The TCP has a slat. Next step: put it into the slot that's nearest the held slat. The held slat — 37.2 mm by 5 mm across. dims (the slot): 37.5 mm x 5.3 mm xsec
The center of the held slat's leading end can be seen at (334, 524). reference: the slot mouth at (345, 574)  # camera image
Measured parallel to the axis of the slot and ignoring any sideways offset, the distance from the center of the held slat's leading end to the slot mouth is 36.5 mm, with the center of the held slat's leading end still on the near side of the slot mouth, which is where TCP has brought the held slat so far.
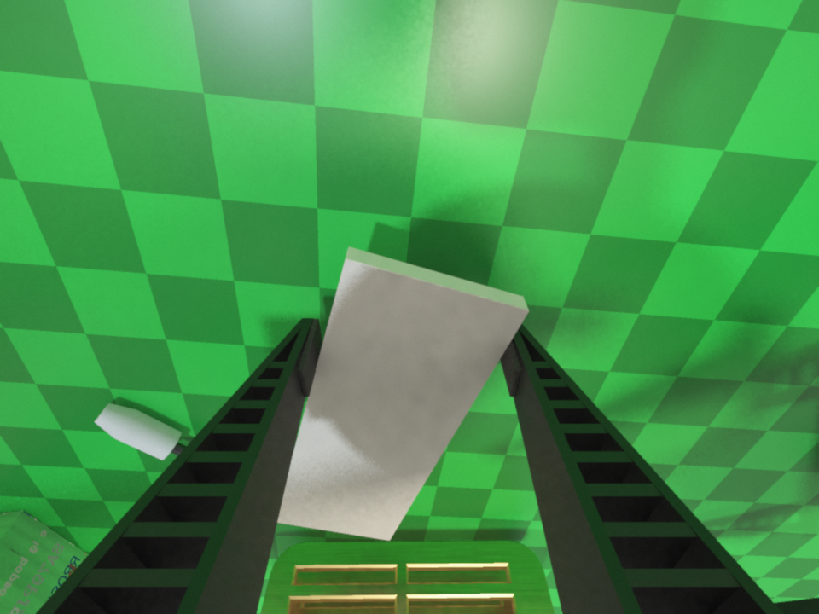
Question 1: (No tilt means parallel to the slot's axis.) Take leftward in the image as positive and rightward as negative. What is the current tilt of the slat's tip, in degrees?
17°
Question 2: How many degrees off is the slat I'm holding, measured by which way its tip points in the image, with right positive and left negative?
-17°
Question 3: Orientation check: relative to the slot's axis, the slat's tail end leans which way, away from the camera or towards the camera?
towards
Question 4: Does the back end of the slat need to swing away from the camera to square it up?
Yes
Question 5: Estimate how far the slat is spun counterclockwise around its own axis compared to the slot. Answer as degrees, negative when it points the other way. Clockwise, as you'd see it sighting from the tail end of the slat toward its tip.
-1
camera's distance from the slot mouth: 18.6 cm
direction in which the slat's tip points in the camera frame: [-0.31, 0.78, 0.55]
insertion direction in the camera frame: [0.00, 0.82, 0.57]
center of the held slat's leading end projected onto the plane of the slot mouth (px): (344, 574)
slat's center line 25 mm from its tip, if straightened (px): (325, 479)
